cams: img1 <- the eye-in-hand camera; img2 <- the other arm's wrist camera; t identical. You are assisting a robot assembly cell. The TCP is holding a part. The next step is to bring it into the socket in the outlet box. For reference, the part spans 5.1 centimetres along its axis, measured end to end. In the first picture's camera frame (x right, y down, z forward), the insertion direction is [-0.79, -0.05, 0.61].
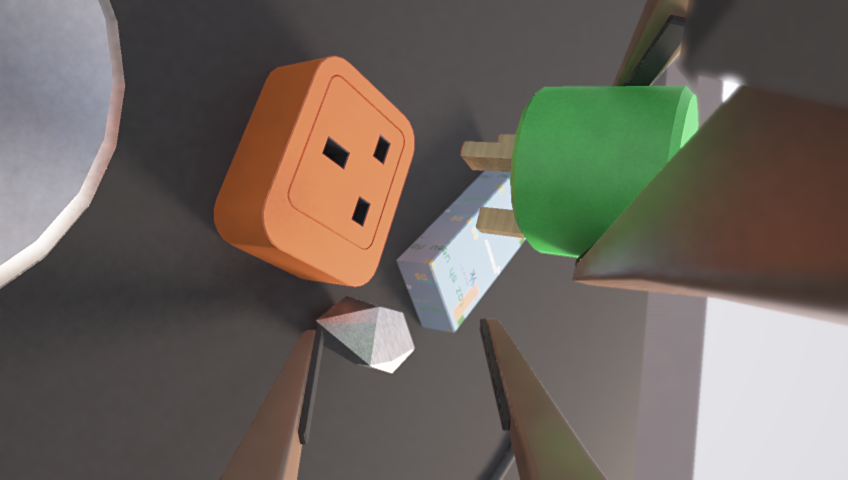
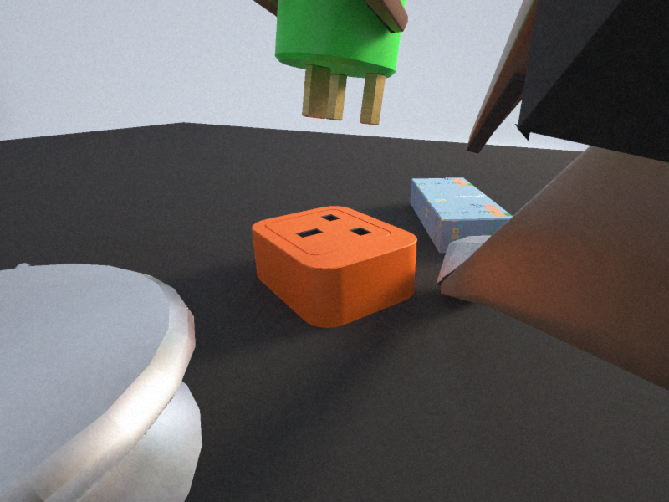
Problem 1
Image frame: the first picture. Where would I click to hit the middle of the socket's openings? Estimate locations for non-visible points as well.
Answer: (352, 165)
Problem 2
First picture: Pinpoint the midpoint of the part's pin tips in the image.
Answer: (477, 168)
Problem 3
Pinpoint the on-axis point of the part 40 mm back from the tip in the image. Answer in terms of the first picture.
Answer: (634, 179)
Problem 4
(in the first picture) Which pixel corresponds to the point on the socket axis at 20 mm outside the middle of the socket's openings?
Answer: (403, 163)
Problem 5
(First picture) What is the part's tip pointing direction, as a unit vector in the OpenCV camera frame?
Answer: [-0.87, -0.12, 0.48]
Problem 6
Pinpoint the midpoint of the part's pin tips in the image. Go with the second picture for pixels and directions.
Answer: (330, 119)
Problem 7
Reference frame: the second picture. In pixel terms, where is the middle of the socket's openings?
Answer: (325, 228)
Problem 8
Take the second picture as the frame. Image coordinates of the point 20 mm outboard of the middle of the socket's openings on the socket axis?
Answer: (323, 180)
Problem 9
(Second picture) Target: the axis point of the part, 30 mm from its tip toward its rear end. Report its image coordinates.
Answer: (339, 30)
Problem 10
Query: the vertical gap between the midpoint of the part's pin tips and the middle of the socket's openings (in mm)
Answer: 42.2 mm
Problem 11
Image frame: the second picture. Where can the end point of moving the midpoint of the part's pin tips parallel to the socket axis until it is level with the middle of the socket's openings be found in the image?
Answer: (334, 226)
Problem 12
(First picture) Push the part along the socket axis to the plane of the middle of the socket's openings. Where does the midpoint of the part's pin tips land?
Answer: (361, 171)
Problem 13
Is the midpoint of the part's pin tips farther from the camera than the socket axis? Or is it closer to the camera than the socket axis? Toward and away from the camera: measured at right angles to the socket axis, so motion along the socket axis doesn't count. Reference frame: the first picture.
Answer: Farther
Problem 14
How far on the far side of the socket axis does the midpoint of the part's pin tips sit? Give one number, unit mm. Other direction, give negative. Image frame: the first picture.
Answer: 3.8
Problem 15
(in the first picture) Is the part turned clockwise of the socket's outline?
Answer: No.
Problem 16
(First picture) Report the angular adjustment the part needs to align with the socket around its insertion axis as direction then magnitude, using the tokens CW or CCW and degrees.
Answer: CW 3.1
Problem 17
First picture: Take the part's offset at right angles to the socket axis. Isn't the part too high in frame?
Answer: No
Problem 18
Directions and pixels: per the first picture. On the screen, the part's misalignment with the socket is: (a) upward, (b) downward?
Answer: (b) downward
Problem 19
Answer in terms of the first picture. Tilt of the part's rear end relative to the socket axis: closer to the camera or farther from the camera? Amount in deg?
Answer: Farther, 7.8°
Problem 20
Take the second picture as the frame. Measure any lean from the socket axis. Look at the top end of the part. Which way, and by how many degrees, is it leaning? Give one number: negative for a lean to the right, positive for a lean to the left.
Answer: -8.1°
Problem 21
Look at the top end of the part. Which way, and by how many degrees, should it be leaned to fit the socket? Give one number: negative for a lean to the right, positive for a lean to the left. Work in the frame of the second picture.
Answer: +8.1°
